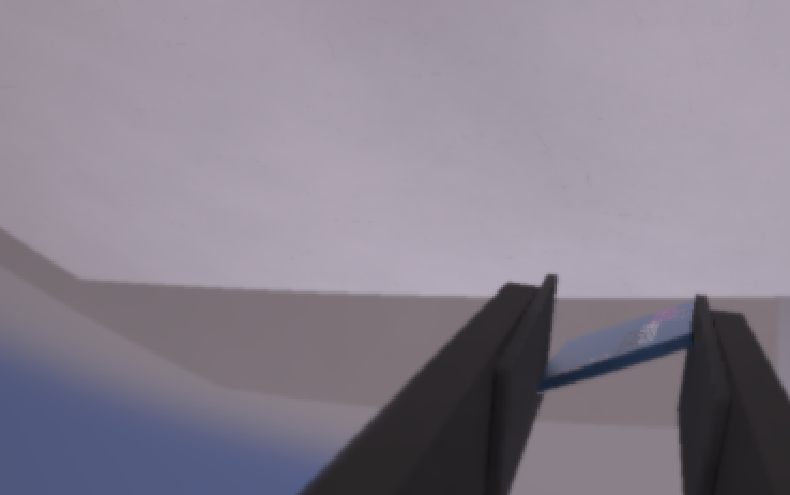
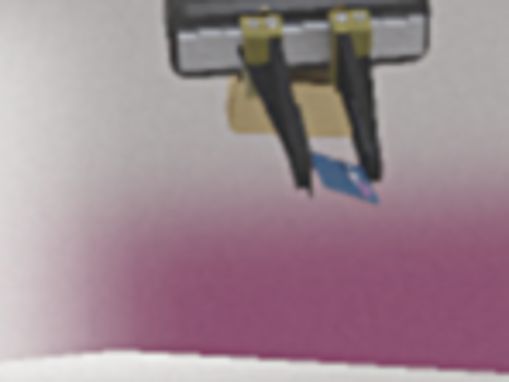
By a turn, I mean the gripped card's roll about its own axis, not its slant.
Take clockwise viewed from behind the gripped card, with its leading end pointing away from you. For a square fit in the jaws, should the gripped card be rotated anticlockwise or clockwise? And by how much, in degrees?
26° clockwise

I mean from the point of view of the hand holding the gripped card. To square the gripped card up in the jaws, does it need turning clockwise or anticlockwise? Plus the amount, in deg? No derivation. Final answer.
26° clockwise

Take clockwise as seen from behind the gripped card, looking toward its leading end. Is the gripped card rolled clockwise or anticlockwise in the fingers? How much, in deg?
26° anticlockwise

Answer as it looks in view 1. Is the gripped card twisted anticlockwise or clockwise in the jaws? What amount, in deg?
26° anticlockwise
